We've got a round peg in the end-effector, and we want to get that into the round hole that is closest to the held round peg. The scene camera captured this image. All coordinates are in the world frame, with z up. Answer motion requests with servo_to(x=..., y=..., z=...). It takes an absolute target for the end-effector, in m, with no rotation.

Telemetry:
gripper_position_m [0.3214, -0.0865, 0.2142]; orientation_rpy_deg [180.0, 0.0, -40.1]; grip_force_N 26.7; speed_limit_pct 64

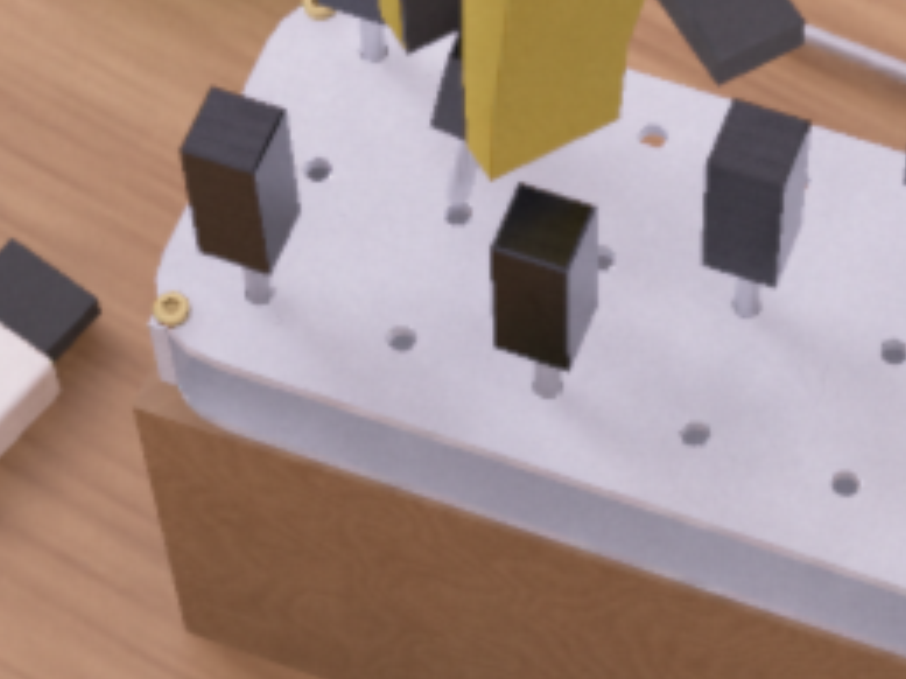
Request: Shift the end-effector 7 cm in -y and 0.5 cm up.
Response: servo_to(x=0.3214, y=-0.1565, z=0.2192)
